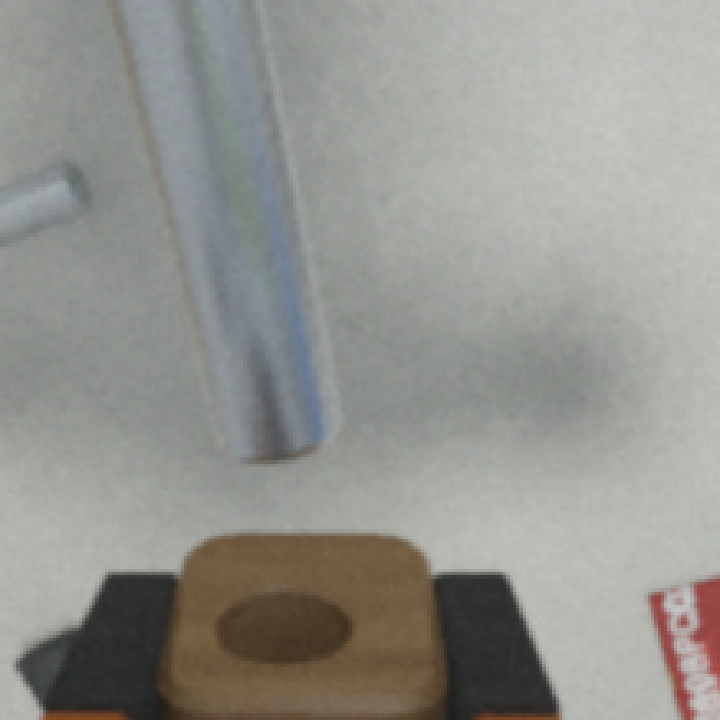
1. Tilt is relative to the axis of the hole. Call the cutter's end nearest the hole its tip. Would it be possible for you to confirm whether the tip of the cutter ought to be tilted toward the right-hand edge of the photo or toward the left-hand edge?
It ought to be tilted toward the left-hand edge.
